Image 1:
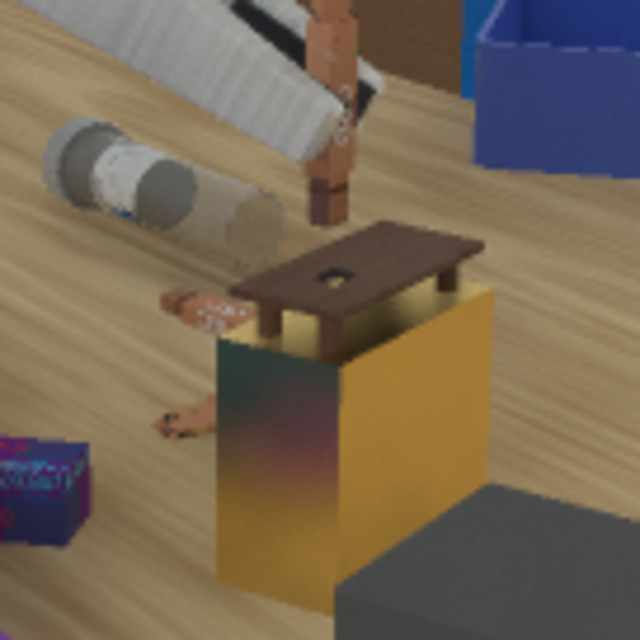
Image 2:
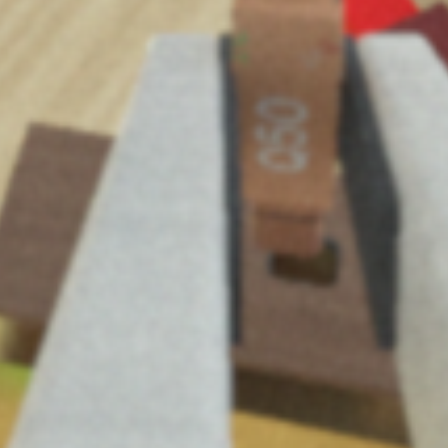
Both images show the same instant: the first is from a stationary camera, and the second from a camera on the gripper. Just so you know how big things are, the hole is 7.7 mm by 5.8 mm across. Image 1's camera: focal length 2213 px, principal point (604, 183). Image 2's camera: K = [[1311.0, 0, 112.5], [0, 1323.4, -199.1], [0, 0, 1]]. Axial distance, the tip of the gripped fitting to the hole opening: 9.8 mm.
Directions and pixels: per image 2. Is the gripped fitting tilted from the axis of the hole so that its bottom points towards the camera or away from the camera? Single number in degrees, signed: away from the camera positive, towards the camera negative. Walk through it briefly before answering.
If it were straight, the gripped fitting would be seen about 31° from end-on
It's seen about 31° from end-on
Its top leans 31 - 31 = 0°
Answer: 0
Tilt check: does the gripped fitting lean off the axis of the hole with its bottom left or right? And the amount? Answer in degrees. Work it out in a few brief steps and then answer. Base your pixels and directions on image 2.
Bottom at (287, 232)
30 mm back along its center line: (288, 57)
If it were straight, that would be at (296, 56)
The difference has a component of 7.8 px left
At about 10.89 px/mm, that's 7.8 / 10.89 = 0.7 mm
Its top leans asin(0.7 / 30) = 1° that way, so its bottom points right
Answer: 1° right
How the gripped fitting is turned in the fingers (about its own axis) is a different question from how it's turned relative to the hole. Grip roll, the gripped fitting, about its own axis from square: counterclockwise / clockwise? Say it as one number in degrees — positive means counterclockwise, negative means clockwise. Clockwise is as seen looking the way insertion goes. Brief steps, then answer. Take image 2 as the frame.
Across its bottom, its midline runs from (254, 227) to (320, 236)
Square in the fingers, that would run from (253, 232) to (320, 232)
So it's rolled about 9° clockwise
Answer: -9
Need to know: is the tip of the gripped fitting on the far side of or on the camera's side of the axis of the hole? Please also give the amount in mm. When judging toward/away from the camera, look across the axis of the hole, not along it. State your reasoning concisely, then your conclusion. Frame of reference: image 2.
Image 2: bottom at (287, 232), hole at (304, 258)
Image 1: bottom at (327, 222), hole at (334, 276)
Let g be the gap along the axis, d the offset away from image 2's camera, and s the offset to the right in image 2
s ≈ -2.0 mm
In image 2 it looks 2.4 mm out along the axis: 0.5 g + 0.87 d + 0.01 s = 2.4
In image 1 it looks 10.2 mm out along the axis: 0.95 g - 0.16 d - 0.28 s = 10.2
Solving: g = 9.7 mm, d = -2.8 mm
Answer: 2.8 mm to the camera's side
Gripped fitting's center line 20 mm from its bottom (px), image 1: (330, 121)
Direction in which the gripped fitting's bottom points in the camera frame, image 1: [-0.05, 0.97, 0.25]
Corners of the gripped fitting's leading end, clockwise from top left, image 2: (257, 206), (322, 214), (318, 259), (251, 249)
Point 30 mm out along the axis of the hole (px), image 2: (315, 97)
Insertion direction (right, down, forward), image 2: [0.06, 0.75, 0.66]
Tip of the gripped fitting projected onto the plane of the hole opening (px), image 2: (284, 279)
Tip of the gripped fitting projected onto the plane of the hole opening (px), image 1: (327, 270)
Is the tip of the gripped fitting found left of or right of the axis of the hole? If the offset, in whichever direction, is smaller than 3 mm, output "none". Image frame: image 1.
none
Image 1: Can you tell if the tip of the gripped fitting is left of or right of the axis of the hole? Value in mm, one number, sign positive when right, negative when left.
-1.5
